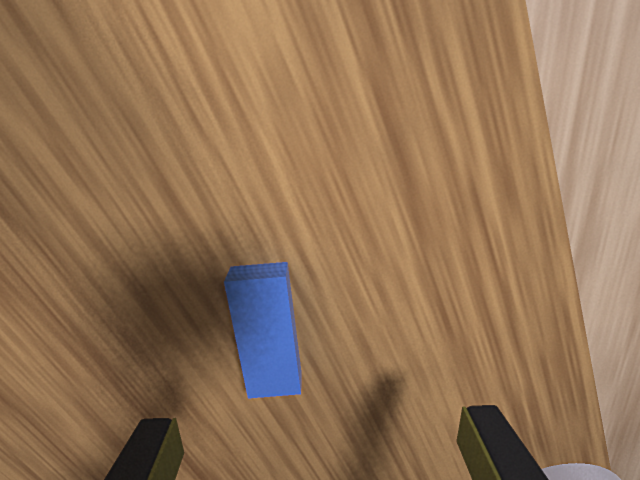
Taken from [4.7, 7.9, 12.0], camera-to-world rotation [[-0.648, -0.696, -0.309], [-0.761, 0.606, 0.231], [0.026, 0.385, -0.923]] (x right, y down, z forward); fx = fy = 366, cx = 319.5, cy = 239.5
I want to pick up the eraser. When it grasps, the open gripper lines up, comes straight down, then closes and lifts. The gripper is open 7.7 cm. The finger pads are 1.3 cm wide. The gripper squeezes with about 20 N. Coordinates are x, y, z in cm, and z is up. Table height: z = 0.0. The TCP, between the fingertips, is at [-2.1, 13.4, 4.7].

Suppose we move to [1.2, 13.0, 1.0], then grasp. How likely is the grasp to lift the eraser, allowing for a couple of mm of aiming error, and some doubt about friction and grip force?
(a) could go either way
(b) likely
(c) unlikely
a

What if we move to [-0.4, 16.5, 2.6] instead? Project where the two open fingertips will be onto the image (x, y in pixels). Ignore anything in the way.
[100, 399] and [330, 390]

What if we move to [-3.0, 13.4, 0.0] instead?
[235, 344] and [427, 337]
